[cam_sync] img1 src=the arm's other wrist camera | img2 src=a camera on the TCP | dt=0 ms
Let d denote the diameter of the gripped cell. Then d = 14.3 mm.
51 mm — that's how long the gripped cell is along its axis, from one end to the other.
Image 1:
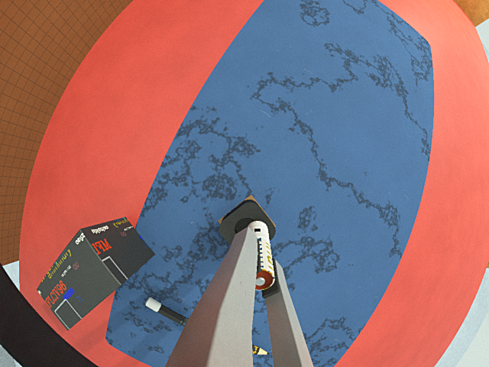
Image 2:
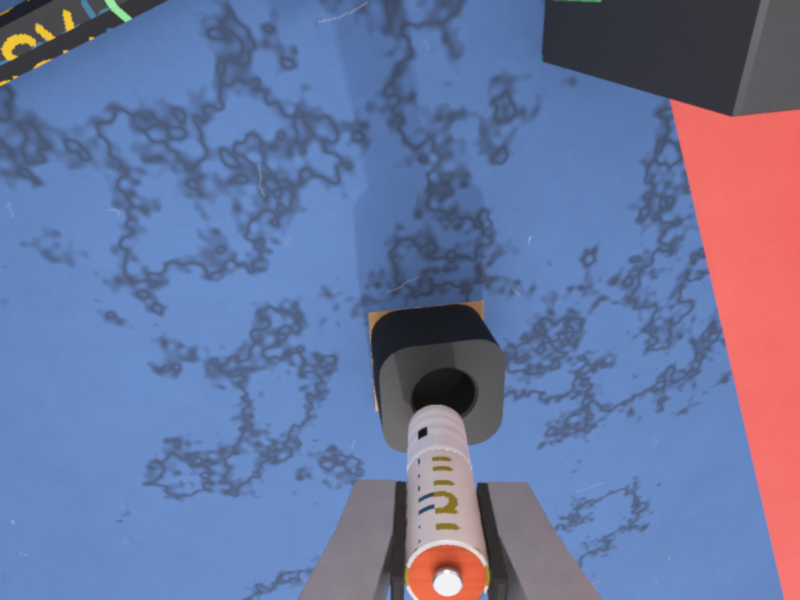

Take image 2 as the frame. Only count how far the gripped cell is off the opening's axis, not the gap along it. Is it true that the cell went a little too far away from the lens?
Yes

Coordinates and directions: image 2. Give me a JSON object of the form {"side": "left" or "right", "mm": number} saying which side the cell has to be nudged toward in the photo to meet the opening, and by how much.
{"side": "right", "mm": 4.8}

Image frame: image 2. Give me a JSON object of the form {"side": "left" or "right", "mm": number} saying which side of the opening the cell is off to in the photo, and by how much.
{"side": "left", "mm": 4.8}

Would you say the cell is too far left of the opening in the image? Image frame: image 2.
Yes

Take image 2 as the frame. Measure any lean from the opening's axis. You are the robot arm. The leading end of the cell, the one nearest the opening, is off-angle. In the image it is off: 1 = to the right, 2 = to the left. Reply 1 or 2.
1

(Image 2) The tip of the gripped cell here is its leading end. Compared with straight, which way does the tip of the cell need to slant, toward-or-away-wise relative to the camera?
Toward the camera
